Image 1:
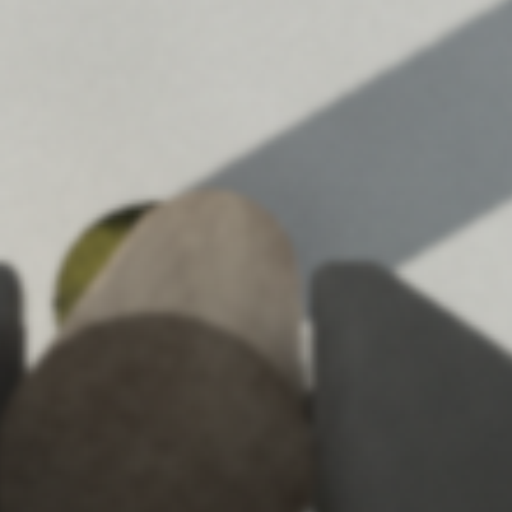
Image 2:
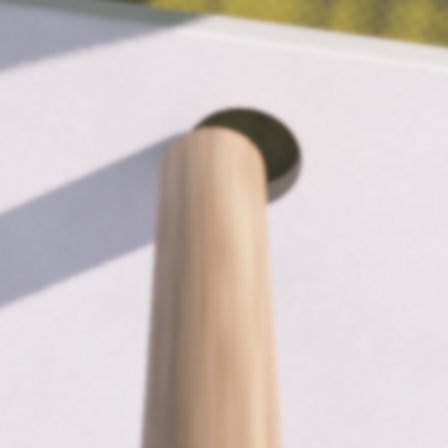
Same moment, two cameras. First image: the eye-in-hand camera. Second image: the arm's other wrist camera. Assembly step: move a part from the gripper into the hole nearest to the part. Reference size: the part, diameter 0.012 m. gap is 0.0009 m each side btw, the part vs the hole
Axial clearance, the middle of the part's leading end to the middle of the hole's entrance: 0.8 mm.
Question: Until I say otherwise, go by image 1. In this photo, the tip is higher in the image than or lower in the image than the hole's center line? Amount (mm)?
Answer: 1.7 mm higher

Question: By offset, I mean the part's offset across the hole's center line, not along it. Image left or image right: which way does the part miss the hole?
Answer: Image right

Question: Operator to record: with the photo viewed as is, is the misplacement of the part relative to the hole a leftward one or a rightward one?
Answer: Rightward

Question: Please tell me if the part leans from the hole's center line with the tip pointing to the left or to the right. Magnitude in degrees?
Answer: 6.0° right

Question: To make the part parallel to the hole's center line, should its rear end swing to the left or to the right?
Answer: Right

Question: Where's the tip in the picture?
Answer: (208, 279)

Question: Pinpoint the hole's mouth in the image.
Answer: (155, 303)

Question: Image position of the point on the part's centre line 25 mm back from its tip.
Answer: (194, 328)

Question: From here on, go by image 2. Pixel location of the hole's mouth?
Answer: (242, 158)

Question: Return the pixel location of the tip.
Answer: (211, 173)

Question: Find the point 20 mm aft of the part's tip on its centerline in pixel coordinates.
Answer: (211, 283)

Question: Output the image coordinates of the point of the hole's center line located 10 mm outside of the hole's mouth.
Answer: (235, 208)

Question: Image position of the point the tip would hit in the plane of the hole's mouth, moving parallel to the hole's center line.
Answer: (212, 169)

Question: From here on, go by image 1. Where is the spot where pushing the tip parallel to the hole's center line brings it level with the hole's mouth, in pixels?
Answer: (207, 277)
